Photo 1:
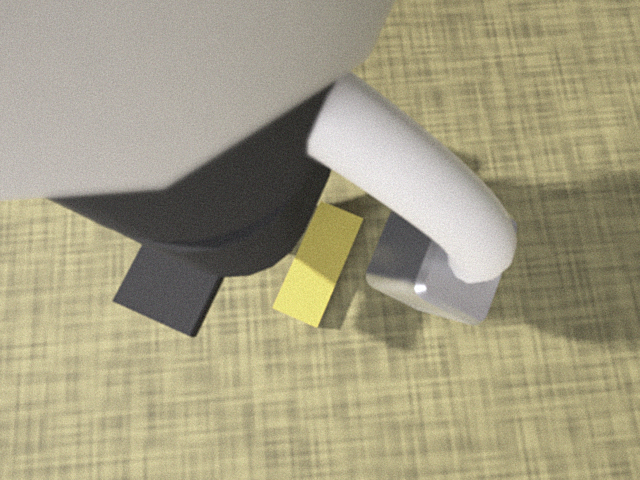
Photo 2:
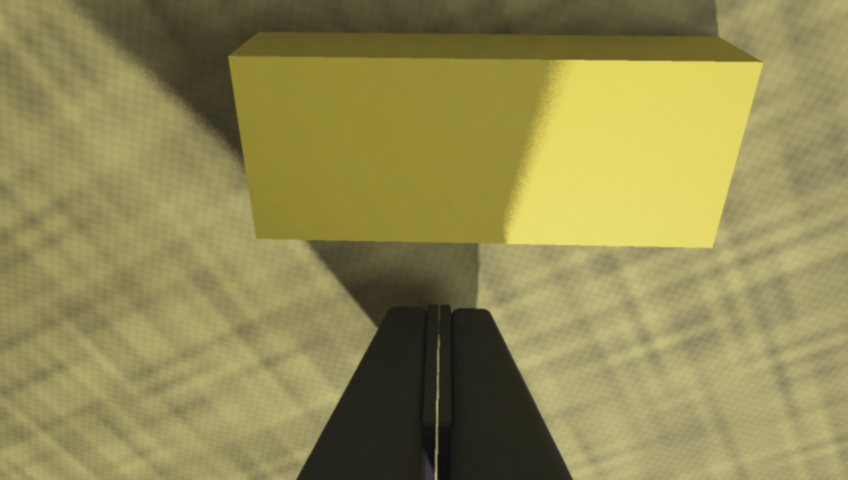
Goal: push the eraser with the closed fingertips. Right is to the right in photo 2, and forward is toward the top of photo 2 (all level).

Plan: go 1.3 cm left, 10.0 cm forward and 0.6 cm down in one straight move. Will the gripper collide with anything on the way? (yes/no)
yes
